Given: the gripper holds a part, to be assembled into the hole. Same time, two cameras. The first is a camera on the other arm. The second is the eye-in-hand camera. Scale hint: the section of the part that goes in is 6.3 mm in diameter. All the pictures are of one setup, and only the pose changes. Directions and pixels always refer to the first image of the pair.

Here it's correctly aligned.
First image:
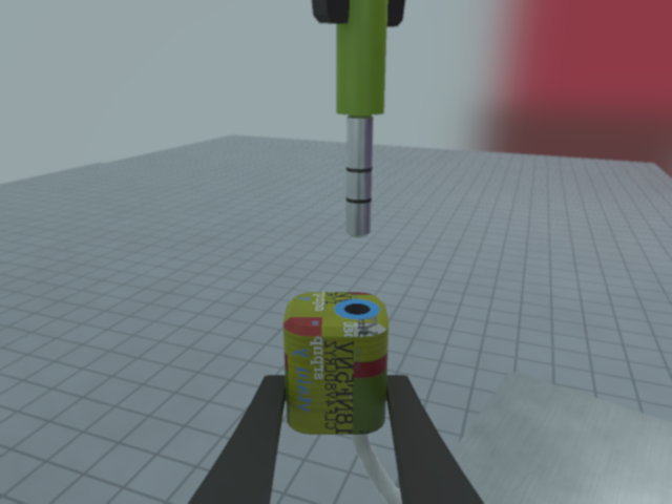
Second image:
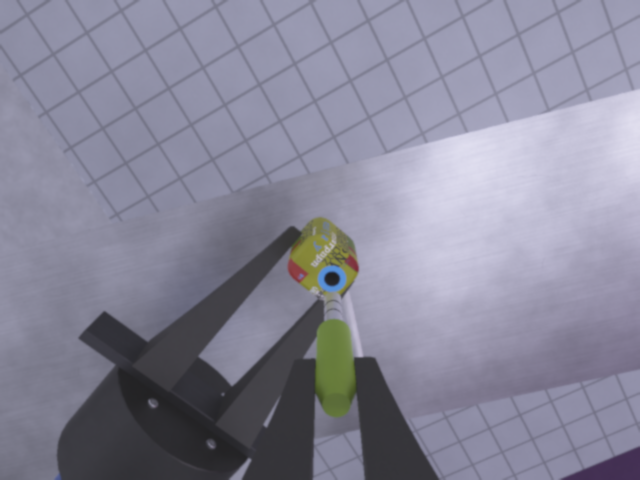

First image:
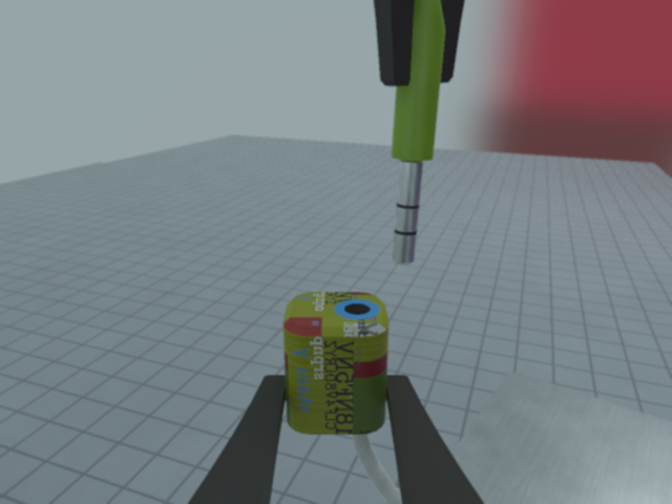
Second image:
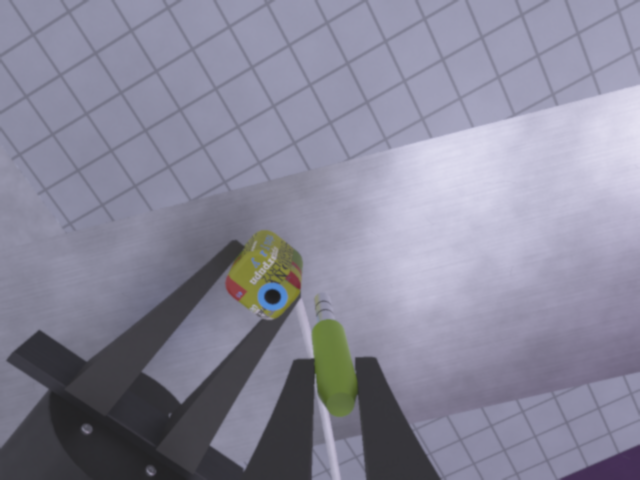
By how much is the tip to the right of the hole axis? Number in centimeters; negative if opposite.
1.23
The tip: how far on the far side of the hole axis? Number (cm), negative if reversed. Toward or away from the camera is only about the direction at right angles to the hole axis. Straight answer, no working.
1.60
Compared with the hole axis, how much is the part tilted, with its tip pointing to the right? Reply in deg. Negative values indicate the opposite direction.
-2.1
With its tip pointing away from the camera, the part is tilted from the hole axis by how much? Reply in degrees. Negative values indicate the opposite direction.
-2.6
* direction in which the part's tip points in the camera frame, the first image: [-0.04, 0.95, 0.30]

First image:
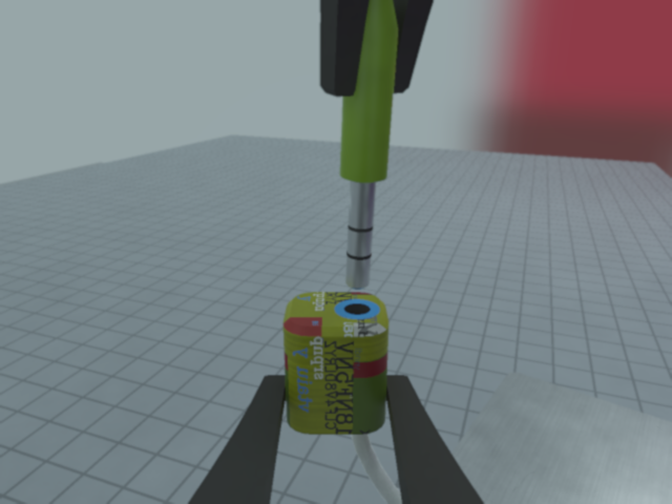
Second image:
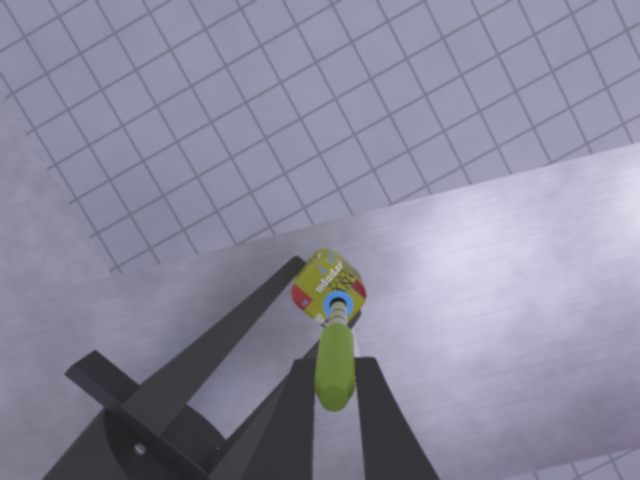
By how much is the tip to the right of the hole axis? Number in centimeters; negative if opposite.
-0.01
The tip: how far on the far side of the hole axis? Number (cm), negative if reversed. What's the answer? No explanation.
0.03
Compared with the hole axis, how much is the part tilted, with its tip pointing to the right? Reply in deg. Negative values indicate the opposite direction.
-2.0
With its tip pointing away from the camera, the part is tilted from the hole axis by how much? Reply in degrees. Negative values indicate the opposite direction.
5.3
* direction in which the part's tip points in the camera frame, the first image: [-0.03, 0.90, 0.42]

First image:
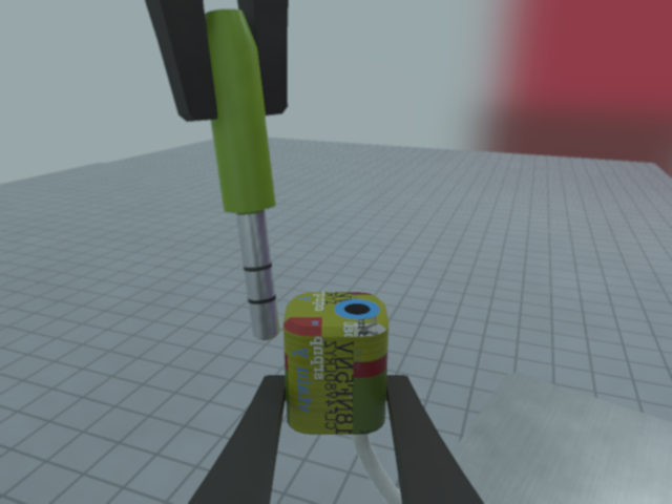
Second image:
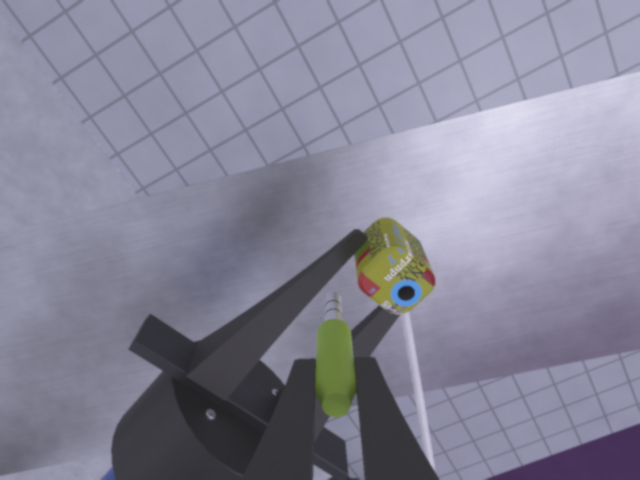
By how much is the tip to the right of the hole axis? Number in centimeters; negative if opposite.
-2.23
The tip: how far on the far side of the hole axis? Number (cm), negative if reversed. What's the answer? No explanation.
-1.87
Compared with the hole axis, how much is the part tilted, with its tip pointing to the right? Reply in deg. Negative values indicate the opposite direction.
5.1
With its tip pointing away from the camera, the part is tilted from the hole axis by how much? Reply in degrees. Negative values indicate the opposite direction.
-6.1
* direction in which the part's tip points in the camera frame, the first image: [0.09, 0.97, 0.24]
